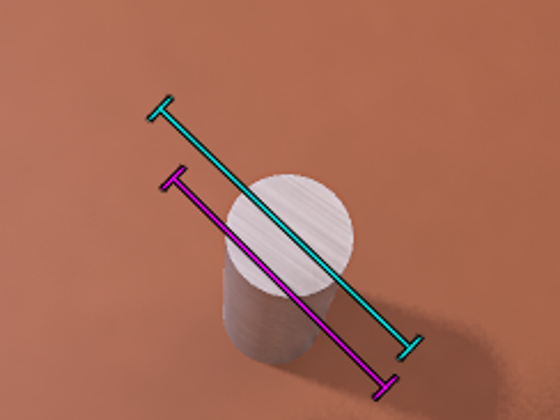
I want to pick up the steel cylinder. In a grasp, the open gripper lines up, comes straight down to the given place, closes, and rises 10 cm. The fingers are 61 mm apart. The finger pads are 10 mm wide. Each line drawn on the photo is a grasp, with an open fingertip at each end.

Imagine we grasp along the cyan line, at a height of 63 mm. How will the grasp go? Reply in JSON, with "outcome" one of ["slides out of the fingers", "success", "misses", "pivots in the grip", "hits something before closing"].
{"outcome": "misses"}
